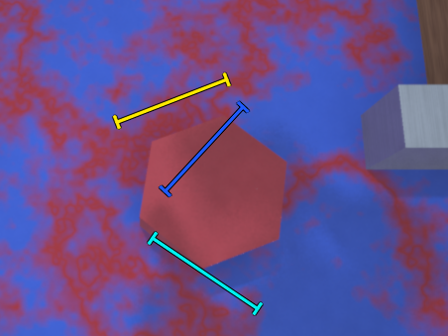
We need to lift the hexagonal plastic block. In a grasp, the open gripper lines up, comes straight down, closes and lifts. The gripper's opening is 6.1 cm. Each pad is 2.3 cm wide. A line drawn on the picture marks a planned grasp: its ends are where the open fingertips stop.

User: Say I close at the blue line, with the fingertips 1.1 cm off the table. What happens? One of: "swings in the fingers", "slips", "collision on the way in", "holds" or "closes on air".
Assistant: collision on the way in
